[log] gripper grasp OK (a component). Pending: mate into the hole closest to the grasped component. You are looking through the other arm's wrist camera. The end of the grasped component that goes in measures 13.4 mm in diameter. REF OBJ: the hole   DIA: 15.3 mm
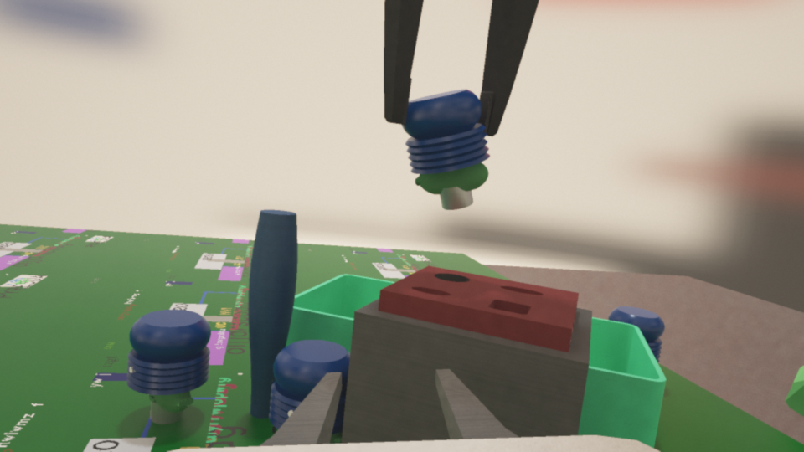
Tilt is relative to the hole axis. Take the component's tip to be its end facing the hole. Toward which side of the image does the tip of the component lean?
Right

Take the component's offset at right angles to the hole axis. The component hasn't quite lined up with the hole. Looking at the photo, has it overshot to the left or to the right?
It has overshot to the left.

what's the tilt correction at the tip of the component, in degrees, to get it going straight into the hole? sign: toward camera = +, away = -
+12°

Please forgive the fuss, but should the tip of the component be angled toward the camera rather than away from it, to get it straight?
Yes
